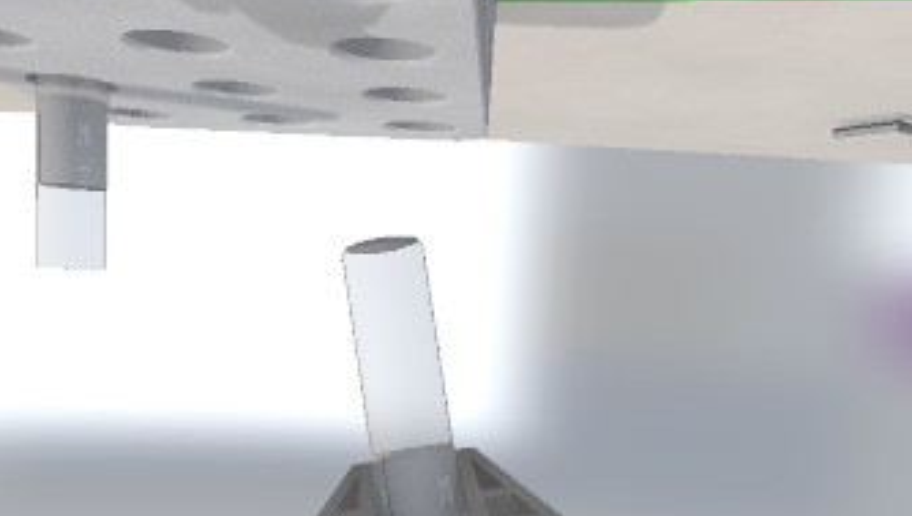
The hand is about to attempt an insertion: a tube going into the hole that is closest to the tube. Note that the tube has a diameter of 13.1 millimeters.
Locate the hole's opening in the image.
[385, 53]
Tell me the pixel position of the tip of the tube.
[381, 245]
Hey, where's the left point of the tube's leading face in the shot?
[344, 250]
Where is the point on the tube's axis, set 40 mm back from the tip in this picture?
[419, 497]
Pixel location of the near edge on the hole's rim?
[385, 39]
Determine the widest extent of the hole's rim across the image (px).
103 px
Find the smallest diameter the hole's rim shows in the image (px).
26 px
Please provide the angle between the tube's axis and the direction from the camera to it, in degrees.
78°
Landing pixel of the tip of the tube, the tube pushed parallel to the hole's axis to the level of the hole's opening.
[391, 54]
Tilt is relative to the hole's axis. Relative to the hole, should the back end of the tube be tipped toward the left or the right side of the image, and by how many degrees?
Toward the left side, 12 degrees
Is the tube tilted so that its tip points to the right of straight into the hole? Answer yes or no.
no
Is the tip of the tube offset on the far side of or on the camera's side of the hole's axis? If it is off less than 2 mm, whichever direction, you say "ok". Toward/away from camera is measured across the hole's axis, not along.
ok
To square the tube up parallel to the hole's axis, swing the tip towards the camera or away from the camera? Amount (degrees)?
towards, 9°
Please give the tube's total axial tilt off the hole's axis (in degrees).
15°
